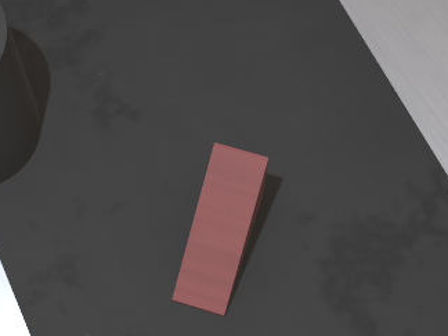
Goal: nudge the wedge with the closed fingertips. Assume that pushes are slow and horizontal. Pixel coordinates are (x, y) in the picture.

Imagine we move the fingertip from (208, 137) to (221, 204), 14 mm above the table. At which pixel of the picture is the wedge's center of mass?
(225, 217)

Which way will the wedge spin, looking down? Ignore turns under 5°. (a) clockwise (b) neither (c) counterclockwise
b
